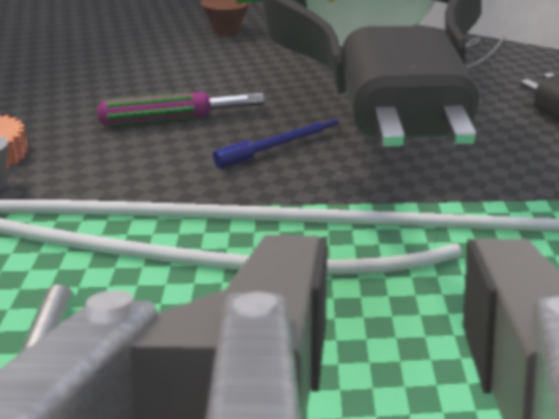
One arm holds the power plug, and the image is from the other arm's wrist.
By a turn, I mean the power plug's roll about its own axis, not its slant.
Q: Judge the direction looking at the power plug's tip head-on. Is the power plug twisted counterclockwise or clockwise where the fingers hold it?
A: Clockwise

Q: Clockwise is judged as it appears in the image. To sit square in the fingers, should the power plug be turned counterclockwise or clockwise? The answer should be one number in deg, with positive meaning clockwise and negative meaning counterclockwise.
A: -8
